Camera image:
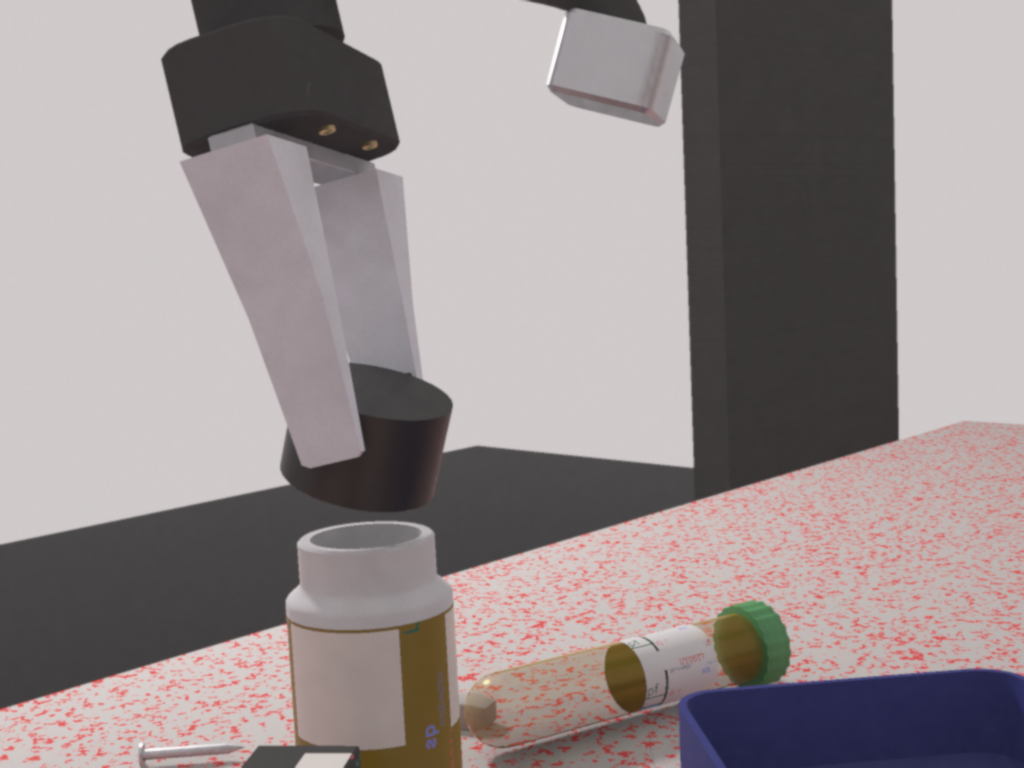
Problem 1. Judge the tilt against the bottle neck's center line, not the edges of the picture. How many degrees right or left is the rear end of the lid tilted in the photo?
14° right.
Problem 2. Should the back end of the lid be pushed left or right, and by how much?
Left, 14°
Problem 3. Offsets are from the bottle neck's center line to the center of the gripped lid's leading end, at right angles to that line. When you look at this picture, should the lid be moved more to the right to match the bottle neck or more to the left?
right
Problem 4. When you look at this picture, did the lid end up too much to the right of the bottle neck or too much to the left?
left
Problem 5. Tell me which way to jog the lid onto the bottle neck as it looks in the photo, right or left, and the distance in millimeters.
Right, 1.5 millimeters
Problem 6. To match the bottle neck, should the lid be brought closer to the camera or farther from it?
Farther
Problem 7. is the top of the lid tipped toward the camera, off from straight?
yes
